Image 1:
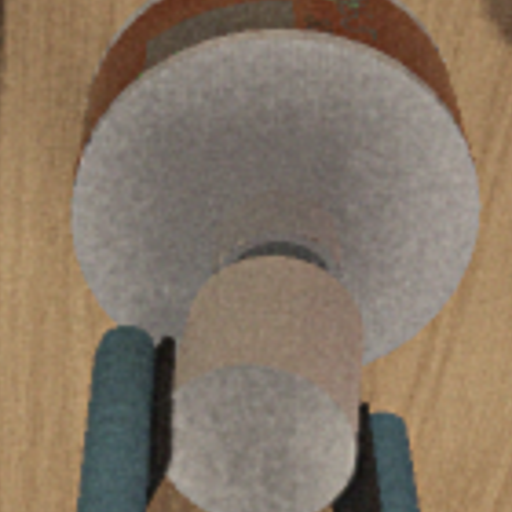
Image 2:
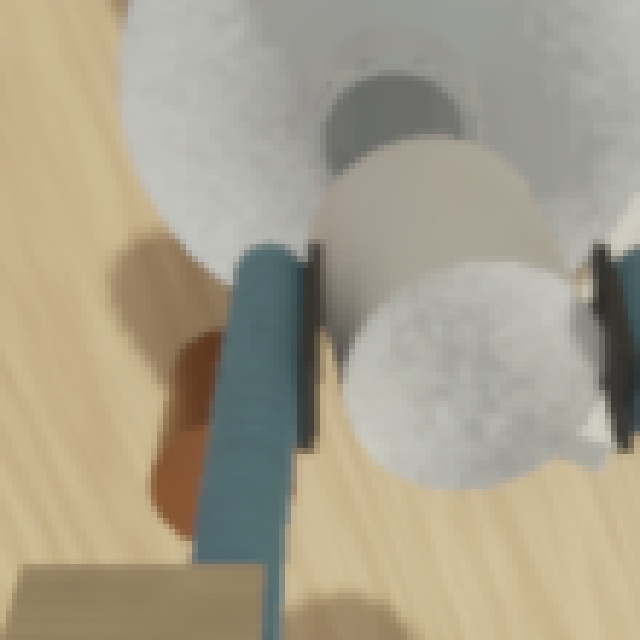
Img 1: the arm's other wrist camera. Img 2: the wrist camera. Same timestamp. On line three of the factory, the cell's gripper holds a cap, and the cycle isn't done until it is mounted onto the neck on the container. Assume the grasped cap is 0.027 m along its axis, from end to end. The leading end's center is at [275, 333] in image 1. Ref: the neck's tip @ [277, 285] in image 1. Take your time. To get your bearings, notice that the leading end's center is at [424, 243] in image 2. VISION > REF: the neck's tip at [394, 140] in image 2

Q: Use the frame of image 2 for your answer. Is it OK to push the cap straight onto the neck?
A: No. Swing the cap's rear end 9° to the left and 3° nearer to the camera, pivoting on its leading end. Move the cap 2.7 mm to the left and 4.2 mm nearer to the camera. Then guide it straight on.

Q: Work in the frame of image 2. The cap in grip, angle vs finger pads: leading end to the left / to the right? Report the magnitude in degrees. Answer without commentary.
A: 9° left
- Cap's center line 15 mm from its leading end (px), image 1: [264, 394]
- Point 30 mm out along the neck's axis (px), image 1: [285, 418]
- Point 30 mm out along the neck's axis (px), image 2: [397, 258]
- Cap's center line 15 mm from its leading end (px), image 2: [452, 315]
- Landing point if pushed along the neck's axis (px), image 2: [420, 174]
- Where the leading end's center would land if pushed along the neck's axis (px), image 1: [271, 258]

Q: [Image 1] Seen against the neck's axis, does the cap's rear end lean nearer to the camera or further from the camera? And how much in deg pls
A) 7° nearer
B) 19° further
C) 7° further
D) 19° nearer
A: A

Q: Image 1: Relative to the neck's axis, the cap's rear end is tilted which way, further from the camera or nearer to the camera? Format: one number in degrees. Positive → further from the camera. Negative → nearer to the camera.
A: -7

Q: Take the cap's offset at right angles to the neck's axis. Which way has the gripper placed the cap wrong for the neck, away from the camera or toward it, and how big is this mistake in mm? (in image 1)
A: Toward the camera, 5.0 mm.

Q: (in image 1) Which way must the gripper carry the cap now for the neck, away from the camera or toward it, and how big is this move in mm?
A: Away from the camera, 5.0 mm.
